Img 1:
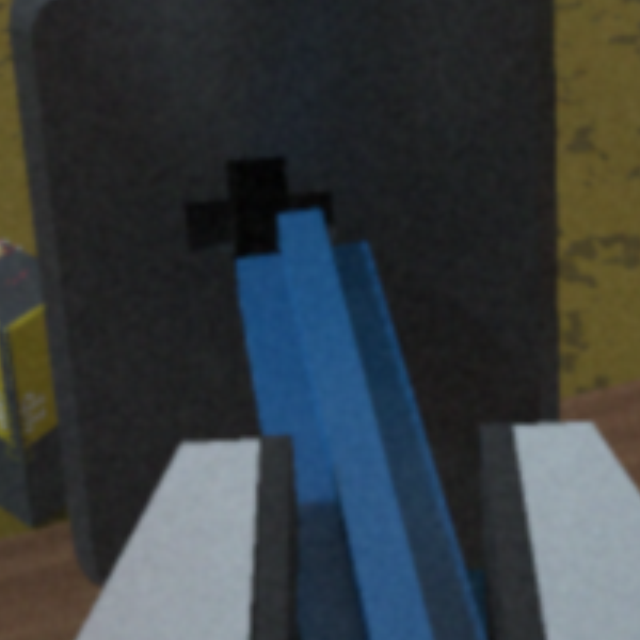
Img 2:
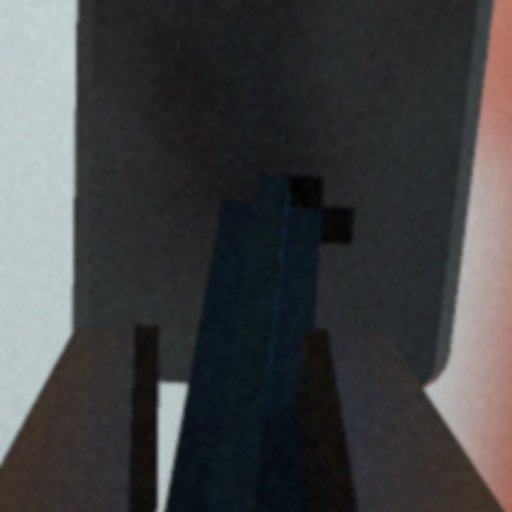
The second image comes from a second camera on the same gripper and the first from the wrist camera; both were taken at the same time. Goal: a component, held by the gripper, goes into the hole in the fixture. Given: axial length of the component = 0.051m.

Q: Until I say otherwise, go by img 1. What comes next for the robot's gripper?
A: Swing the component's back end 6° left, pivoting on its tip. Move the component 3 mm left and 2 mm closer to the camera. Then slide it straight in.
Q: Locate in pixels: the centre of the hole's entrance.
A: [260, 222]
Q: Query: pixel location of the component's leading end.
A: [302, 265]
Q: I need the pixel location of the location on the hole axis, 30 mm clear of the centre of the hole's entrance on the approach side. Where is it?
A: [268, 517]
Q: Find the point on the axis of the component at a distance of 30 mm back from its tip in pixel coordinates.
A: [373, 569]
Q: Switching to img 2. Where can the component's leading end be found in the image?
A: [271, 215]
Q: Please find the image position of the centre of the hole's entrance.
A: [298, 223]
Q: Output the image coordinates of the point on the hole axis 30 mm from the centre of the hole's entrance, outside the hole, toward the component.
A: [314, 458]
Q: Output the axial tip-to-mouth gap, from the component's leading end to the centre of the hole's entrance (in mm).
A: 2 mm
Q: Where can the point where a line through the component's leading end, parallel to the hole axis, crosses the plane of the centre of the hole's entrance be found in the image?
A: [270, 201]
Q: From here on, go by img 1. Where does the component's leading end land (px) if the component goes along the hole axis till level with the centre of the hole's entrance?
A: [301, 246]
